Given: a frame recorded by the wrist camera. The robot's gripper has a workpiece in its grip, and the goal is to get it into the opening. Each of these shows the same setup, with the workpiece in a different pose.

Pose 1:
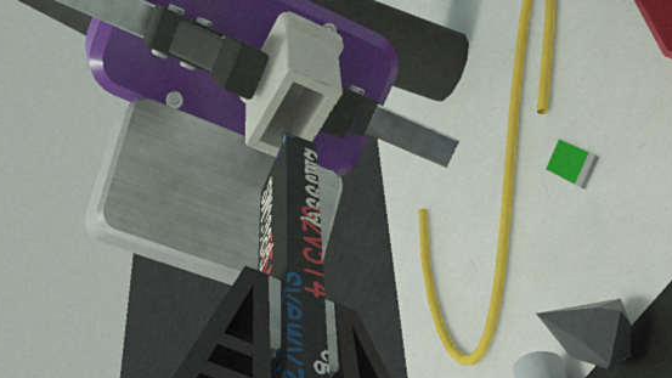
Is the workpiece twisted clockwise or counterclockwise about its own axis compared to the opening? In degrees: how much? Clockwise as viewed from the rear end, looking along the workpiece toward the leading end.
6° counterclockwise
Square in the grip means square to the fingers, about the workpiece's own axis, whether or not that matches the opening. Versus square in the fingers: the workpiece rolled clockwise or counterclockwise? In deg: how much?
6° counterclockwise
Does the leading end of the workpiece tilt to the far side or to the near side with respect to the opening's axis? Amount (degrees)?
8° to the far side
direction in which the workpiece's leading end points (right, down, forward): [0.01, -0.62, 0.78]

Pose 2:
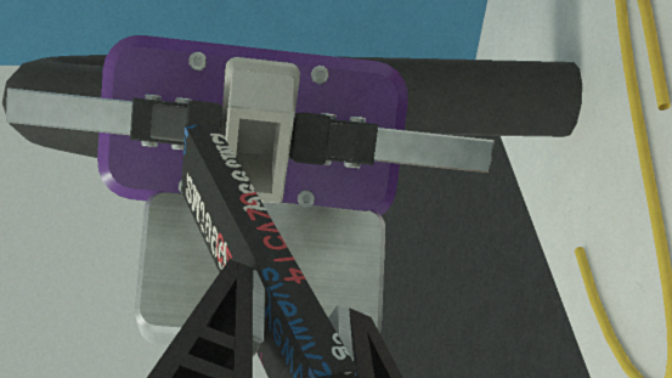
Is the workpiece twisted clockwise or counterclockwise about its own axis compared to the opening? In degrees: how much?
0°
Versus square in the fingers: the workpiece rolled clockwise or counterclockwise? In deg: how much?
21° counterclockwise
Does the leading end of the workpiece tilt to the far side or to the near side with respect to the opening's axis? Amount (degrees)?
1° to the near side
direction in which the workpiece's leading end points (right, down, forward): [-0.32, -0.63, 0.71]

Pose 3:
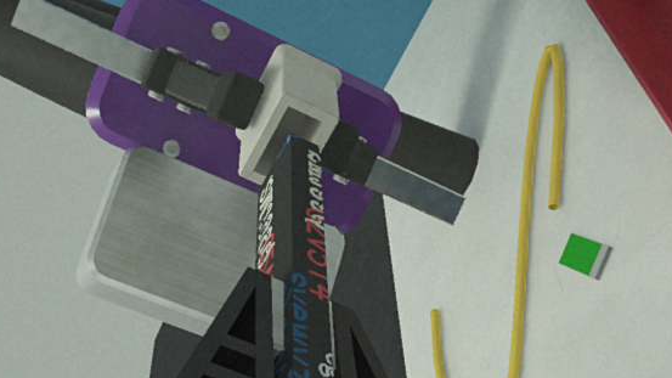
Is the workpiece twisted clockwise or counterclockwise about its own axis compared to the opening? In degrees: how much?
0°
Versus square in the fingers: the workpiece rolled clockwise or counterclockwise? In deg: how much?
0°
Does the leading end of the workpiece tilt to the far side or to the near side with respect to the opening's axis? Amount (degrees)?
0°
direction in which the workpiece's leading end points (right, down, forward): [0.01, -0.62, 0.78]
